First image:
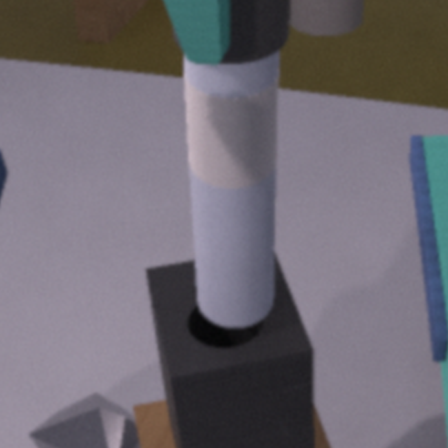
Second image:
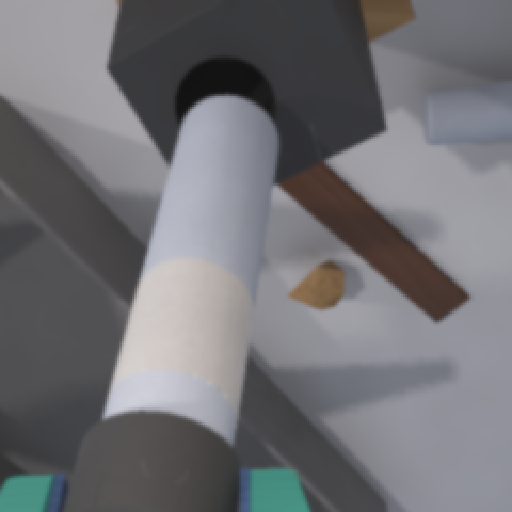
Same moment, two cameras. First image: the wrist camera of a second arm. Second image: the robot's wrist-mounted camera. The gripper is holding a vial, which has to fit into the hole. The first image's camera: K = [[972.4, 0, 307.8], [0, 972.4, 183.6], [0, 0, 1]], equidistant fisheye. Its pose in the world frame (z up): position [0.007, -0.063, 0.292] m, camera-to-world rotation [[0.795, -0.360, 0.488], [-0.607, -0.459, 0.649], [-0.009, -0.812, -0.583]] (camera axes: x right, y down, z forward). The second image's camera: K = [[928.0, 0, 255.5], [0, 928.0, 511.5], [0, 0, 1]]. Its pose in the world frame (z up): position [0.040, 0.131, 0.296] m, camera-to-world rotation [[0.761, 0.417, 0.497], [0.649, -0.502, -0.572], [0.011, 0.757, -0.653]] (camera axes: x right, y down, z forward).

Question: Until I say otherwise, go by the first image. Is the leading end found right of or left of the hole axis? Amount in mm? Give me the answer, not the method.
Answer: right, 2.6 mm
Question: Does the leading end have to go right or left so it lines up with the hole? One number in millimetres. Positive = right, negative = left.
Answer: -2.6
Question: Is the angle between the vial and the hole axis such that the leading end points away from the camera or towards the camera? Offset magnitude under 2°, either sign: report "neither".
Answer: away
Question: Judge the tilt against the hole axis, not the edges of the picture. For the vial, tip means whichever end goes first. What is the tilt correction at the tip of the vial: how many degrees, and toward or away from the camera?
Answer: 7.5° toward the camera
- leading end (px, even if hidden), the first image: (235, 301)
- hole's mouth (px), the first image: (225, 321)
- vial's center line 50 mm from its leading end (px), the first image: (232, 123)
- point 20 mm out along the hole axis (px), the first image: (219, 251)
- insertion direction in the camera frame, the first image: [0.01, 0.81, 0.58]
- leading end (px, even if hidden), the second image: (230, 139)
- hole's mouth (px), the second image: (225, 108)
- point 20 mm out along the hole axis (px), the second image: (223, 169)
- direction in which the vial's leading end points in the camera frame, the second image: [0.10, -0.80, 0.59]
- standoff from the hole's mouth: 5.8 mm
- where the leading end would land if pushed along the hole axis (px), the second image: (230, 122)
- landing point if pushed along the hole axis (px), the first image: (237, 320)
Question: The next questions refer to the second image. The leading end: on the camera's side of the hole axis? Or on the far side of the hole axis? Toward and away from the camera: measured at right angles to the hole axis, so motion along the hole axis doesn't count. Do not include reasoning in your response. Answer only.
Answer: far side
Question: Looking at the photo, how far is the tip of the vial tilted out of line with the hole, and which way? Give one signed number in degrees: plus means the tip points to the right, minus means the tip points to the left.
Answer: 6.3°
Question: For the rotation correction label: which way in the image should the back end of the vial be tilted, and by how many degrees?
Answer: Right, 6.3°
